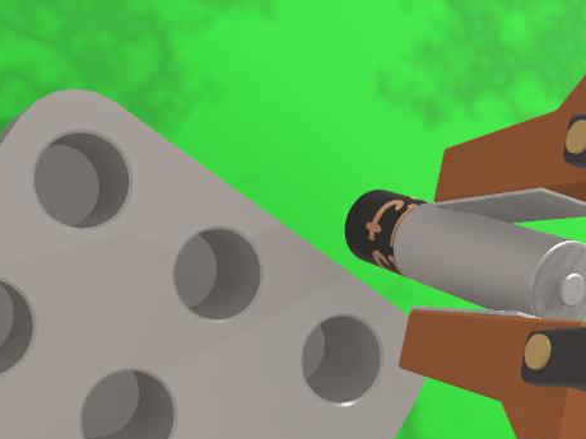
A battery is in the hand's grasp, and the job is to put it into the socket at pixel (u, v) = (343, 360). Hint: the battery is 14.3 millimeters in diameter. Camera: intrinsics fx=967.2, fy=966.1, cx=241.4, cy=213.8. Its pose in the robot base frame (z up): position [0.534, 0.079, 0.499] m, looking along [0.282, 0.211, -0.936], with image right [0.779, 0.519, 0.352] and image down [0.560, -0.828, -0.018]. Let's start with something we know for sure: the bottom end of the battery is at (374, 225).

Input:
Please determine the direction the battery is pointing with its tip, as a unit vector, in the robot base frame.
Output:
[-0.20, 0.10, -0.98]

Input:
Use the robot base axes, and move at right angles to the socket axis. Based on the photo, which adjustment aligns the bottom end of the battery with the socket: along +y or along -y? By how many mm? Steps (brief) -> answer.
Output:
Move down in the image ≈ 26.4 mm, along [0.44, -0.90, 0.00]
Move farther from the camera ≈ -2.0 mm, along [0.90, 0.44, 0.00]
y: 26.4 × -0.9 + -2.0 × 0.44 = -24.6 mm
So: -y, 24.6 mm

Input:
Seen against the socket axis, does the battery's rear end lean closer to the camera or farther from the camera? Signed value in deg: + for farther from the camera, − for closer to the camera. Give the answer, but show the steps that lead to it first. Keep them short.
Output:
If it were straight, the battery would be seen about 28° from end-on
It's seen about 36° from end-on
Its rear end leans 36 - 28 = 8° farther from the camera, so its tip points closer to the camera
So: 8

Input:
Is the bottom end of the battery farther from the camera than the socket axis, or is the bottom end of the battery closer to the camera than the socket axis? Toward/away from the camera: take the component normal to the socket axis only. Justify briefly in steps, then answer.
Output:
Tip at (374, 225), socket at (343, 360)
Gap along the axis ≈ 2.7 mm
Pushed straight in, it lands at (368, 225)
Its miss has a component of 9.3 px farther from the camera
Scale that way ≈ 4.6 px/mm
Offset = 9.3 / 4.6 = 2.0 mm
So: Farther

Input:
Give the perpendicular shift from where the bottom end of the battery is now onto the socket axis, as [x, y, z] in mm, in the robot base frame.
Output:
[9.8, -24.6, 0.0]

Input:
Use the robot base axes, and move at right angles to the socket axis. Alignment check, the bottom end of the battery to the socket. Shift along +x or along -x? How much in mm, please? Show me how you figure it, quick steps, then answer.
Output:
Move down in the image ≈ 26.4 mm, along [0.44, -0.90, 0.00]
Move farther from the camera ≈ -2.0 mm, along [0.90, 0.44, 0.00]
x: 26.4 × 0.44 + -2.0 × 0.9 = 9.8 mm
So: +x, 9.8 mm

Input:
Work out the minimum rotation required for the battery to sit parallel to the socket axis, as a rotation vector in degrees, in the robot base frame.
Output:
[-6, -11, 0]

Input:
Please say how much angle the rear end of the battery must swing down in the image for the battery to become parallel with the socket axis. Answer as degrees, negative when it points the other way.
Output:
-10

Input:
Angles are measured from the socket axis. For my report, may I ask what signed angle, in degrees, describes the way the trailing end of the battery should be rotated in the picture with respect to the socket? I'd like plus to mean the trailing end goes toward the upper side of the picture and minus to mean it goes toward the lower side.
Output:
+10°
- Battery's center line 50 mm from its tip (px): (567, 288)
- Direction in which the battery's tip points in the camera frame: [-0.45, -0.18, 0.88]
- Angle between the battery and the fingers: 16°
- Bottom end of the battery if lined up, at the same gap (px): (349, 361)
